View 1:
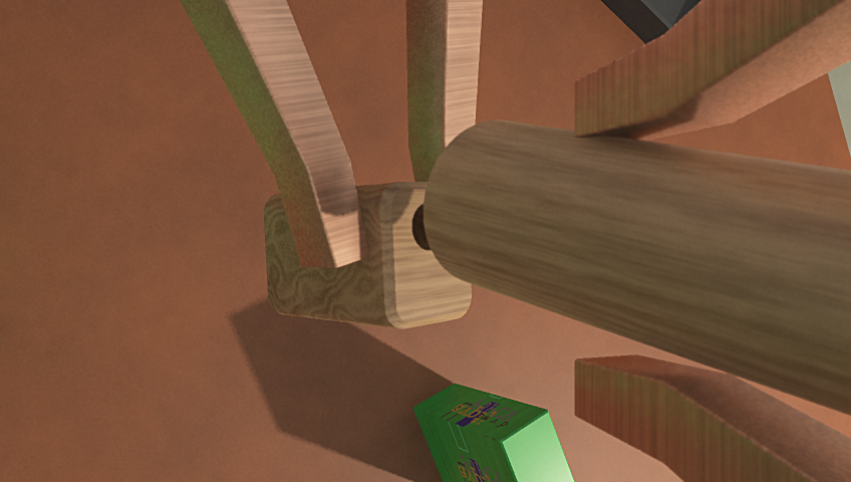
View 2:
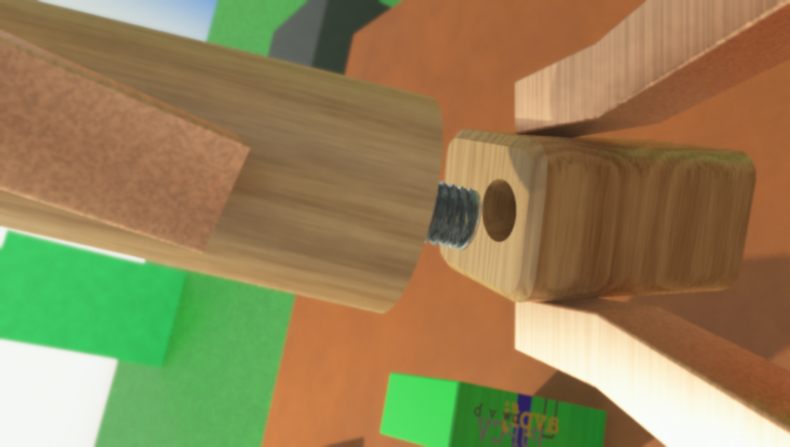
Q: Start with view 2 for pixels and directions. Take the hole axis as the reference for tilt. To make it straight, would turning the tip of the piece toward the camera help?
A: No
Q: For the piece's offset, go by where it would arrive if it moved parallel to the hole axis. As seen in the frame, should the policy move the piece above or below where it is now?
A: Above
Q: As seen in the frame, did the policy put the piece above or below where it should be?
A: Below
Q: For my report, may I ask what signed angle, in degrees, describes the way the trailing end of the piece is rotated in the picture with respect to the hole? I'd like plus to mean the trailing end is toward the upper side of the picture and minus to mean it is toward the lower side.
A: +13°
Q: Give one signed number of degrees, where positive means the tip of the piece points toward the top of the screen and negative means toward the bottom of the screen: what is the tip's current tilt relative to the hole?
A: -13
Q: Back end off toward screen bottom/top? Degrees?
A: Toward screen top, 13°
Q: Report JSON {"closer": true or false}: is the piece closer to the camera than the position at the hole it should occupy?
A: {"closer": true}
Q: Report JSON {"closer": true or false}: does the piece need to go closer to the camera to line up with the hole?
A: {"closer": false}
